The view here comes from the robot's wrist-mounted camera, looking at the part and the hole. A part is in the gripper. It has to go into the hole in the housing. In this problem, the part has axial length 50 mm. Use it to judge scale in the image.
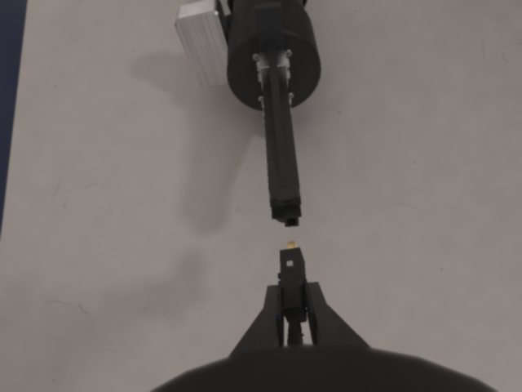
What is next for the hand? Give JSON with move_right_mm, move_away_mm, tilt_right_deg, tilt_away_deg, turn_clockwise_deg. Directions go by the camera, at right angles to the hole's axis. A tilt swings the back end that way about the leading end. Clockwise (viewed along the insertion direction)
{"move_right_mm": 0.9, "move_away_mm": -3.0, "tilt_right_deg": 3, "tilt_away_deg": 3, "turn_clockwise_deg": 10}
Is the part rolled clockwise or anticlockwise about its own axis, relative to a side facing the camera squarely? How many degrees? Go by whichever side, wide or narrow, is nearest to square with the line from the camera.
Unclear from this view: probably between 15 deg clockwise and 22 deg anticlockwise. I'd look again from closer, or from another side.
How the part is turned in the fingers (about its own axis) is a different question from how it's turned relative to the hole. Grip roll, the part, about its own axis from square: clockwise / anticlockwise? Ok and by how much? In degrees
Can't tell exactly from this view: somewhere between 9 deg clockwise and 28 deg anticlockwise. I'd look again from closer, or from another side.
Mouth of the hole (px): (291, 221)
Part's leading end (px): (292, 244)
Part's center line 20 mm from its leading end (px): (293, 281)
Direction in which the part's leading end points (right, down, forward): [0.03, -0.69, 0.73]
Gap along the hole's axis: 11.4 mm
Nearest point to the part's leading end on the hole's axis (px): (293, 240)
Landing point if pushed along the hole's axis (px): (290, 225)
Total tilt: 4 deg
